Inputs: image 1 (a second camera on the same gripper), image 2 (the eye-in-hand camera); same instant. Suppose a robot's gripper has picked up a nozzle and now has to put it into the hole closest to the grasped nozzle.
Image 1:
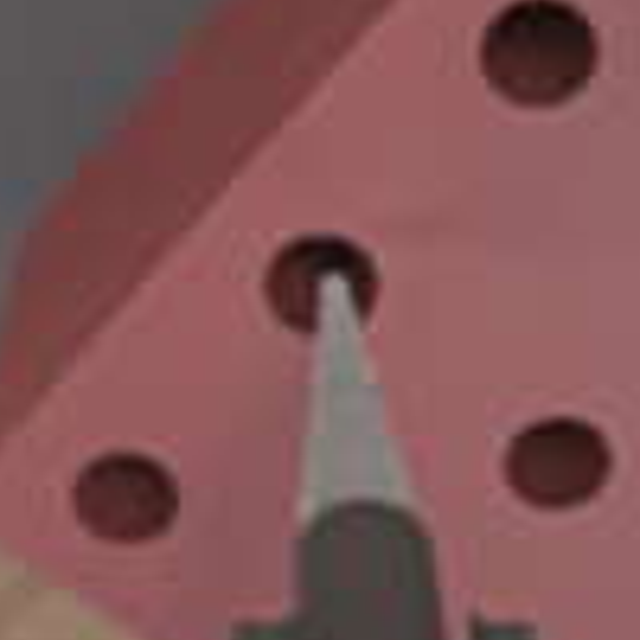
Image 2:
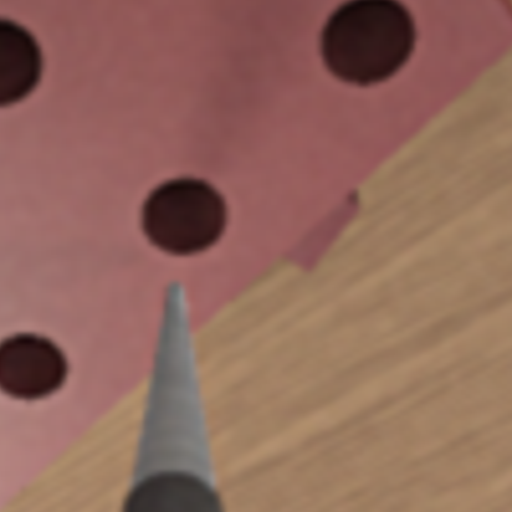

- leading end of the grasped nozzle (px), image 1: (334, 285)
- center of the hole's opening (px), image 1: (321, 285)
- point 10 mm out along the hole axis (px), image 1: (322, 338)
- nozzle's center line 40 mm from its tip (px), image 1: (362, 556)
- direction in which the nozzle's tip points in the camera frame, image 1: [-0.07, -0.56, 0.82]
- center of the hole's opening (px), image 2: (184, 217)
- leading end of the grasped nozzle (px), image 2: (175, 288)
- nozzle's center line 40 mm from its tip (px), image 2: (172, 511)
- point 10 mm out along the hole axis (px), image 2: (187, 262)
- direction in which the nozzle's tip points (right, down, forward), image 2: [0.07, -0.65, 0.76]
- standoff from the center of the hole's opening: 8.7 mm
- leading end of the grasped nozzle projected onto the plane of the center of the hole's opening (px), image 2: (172, 249)
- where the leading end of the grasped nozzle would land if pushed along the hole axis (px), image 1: (333, 241)
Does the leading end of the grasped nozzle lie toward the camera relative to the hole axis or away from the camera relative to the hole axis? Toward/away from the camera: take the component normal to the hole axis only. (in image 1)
toward
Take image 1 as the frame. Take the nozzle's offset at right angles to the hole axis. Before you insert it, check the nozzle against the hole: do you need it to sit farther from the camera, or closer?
Farther
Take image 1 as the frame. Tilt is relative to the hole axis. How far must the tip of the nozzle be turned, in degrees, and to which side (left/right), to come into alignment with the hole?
2 degrees, right
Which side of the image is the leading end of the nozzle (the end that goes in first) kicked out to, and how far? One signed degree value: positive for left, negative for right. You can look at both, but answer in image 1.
2°
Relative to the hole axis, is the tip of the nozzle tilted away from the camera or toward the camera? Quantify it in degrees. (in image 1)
toward, 1°
